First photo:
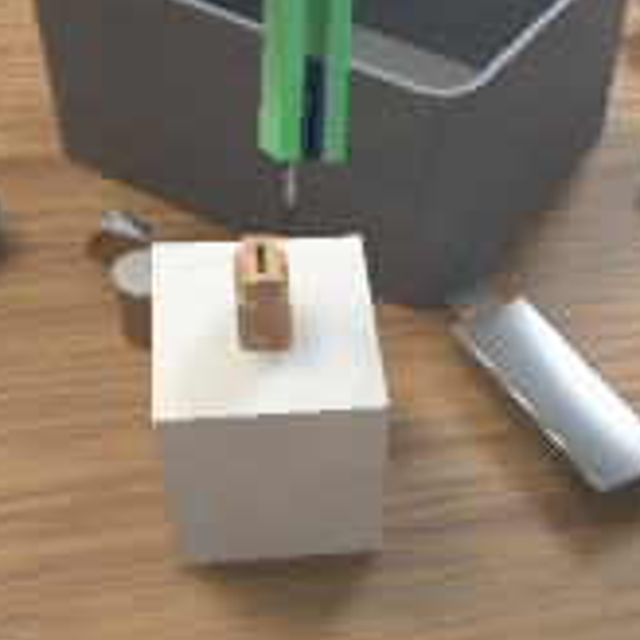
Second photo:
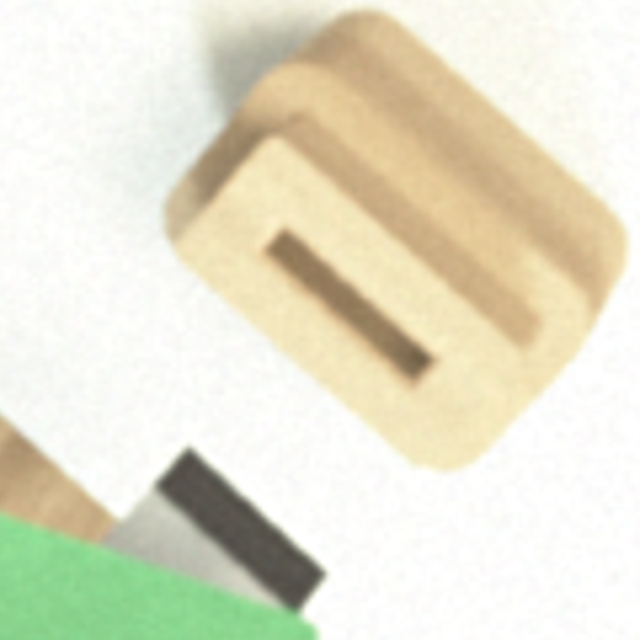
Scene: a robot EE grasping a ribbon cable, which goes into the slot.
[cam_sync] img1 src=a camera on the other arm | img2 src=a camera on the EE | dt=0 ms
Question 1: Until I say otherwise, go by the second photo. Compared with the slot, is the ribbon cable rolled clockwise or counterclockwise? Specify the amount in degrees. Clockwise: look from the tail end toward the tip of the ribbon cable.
clockwise, 0.9°

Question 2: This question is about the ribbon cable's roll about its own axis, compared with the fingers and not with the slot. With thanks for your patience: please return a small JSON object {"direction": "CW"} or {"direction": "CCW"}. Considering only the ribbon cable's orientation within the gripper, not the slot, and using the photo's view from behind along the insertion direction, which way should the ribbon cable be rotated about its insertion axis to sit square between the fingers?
{"direction": "CCW"}

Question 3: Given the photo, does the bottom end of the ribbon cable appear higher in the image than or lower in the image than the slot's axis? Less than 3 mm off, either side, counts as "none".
lower

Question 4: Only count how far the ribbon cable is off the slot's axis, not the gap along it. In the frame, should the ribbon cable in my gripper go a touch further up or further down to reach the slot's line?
up

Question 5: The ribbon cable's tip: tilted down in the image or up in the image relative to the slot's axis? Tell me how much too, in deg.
up, 7.9°
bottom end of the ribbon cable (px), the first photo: (286, 211)
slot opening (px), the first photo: (260, 258)
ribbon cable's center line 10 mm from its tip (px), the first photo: (293, 169)
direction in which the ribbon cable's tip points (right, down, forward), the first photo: [-0.25, 0.63, 0.73]
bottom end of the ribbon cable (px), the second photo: (254, 513)
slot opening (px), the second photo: (346, 305)
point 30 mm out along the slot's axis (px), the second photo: (143, 555)
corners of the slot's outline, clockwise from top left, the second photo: (281, 225), (433, 359), (410, 384), (259, 251)
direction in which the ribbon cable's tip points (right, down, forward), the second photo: [0.40, -0.44, 0.80]
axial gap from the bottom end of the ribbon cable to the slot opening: 9.6 mm
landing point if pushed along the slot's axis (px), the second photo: (311, 437)
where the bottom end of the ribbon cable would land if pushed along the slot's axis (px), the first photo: (287, 248)

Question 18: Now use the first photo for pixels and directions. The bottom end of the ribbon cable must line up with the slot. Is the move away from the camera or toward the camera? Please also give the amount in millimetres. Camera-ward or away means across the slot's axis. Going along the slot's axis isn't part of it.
toward, 2.9 mm

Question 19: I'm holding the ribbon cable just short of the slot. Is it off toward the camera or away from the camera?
It's off away from the camera.
